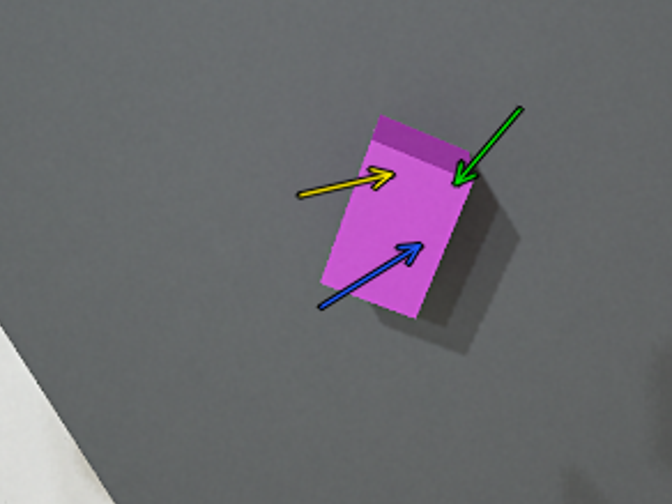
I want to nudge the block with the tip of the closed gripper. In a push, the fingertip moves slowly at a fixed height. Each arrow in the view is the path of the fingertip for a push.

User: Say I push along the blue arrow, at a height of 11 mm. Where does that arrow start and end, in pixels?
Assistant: From (321, 307) to (419, 245)

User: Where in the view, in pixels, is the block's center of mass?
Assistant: (397, 215)

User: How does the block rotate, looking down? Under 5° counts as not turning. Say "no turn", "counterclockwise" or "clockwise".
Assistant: counterclockwise
